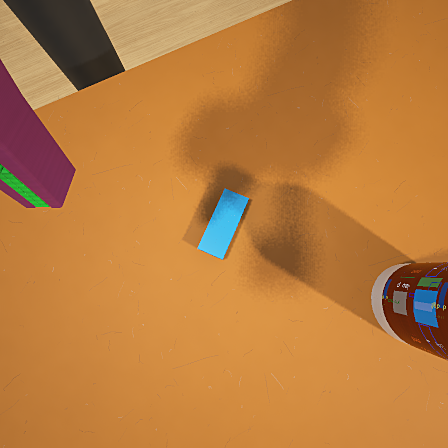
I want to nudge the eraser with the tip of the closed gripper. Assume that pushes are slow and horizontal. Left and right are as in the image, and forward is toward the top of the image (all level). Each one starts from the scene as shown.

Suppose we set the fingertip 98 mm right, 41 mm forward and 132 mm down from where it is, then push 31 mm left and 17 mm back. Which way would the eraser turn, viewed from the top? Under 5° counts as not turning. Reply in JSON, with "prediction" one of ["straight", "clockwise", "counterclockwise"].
{"prediction": "counterclockwise"}

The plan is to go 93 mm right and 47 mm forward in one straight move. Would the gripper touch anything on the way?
No.

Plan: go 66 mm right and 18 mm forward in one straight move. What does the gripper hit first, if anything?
Nothing

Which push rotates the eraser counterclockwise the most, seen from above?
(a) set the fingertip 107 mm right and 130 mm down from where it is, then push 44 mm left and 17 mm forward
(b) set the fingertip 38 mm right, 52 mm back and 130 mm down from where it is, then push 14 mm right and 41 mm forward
(a)

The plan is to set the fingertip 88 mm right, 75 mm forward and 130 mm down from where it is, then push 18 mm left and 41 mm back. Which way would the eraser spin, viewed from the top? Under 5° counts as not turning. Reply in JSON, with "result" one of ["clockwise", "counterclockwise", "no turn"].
{"result": "no turn"}

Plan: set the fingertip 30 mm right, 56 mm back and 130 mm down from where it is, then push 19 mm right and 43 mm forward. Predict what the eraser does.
It slides along with almost no turn.
